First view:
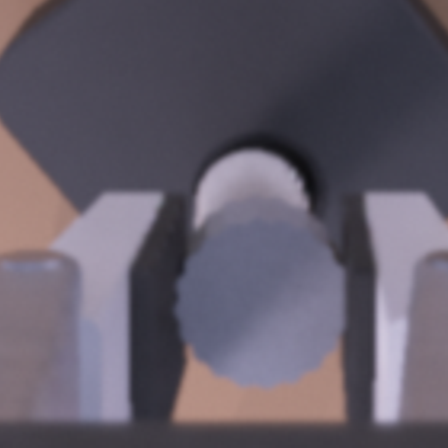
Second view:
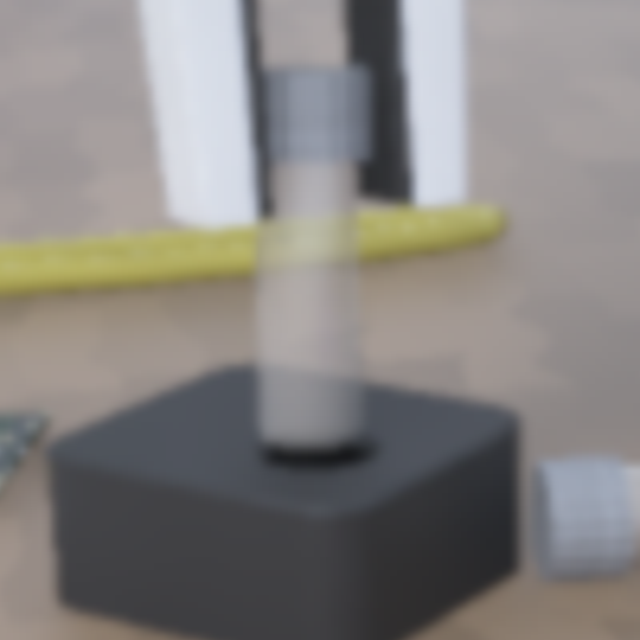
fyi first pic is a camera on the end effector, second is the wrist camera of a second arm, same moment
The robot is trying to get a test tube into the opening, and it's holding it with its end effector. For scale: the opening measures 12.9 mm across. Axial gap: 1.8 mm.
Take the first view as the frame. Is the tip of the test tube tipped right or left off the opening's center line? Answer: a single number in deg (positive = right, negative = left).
-2
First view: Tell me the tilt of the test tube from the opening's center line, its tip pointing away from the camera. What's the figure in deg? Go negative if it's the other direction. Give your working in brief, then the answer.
If it were straight, the test tube would be seen about 19° from end-on
It's seen about 12° from end-on
Its tail end leans 19 - 12 = 7° toward the camera, so its tip points away from the camera
Answer: +7
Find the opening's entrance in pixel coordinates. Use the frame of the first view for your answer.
[260, 197]
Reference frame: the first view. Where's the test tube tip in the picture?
[251, 203]
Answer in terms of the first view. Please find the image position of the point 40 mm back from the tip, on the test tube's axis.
[262, 298]
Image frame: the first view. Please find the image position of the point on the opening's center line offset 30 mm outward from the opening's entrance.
[251, 301]
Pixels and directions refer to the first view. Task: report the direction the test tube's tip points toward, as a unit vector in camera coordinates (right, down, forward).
[-0.06, -0.12, 0.99]
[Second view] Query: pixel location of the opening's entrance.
[317, 449]
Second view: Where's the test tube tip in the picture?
[309, 436]
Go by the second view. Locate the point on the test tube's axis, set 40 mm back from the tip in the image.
[305, 87]
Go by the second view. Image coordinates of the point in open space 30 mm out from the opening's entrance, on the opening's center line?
[310, 197]
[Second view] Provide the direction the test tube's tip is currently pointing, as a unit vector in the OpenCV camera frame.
[0.00, 0.96, 0.27]
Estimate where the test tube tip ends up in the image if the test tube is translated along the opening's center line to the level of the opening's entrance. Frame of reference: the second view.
[310, 450]
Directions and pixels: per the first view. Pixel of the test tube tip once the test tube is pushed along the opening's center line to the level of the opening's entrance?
[251, 198]
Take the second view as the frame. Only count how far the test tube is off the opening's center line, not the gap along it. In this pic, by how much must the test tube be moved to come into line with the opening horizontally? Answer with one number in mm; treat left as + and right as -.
-0.9 mm
